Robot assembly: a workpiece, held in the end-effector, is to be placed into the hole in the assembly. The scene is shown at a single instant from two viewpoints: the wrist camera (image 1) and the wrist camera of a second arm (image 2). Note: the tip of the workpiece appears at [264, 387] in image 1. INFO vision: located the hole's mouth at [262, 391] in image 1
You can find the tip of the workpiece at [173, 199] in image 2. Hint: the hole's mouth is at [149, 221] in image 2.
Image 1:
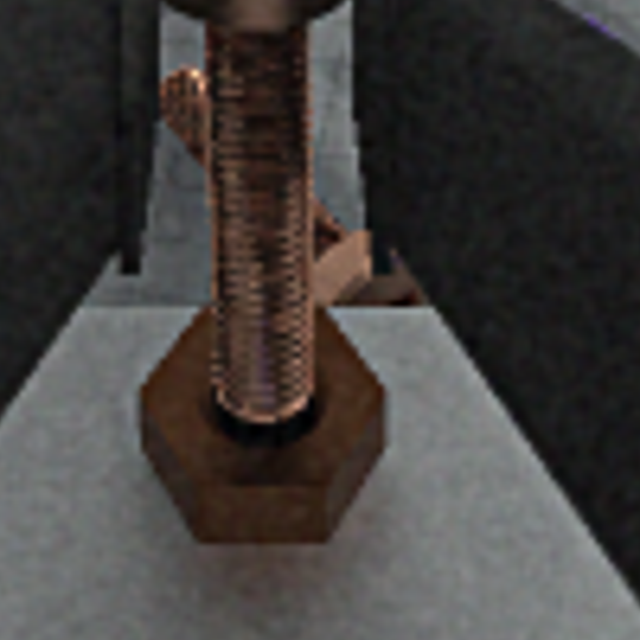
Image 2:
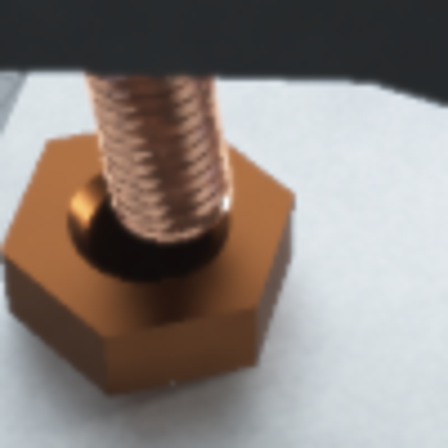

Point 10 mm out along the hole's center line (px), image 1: [262, 302]
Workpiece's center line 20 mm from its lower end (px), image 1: [260, 178]
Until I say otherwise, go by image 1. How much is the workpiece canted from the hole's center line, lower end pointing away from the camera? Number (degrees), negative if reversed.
-6.7
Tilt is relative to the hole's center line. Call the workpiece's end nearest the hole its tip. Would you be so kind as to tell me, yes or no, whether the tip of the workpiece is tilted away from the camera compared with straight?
No
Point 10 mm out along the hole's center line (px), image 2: [144, 115]
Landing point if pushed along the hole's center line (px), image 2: [174, 224]
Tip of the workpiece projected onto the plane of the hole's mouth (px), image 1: [264, 408]
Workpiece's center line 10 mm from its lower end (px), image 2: [152, 89]
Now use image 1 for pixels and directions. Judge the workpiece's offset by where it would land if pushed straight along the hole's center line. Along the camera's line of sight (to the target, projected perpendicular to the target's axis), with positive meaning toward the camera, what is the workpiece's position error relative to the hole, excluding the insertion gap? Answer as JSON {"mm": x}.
{"mm": 1.7}
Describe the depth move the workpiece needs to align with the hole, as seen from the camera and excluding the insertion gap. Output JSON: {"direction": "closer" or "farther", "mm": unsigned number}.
{"direction": "farther", "mm": 1.7}
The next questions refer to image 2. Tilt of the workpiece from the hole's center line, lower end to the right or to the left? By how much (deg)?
6.6° right
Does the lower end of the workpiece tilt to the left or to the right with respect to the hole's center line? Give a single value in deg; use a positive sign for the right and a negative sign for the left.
6.6
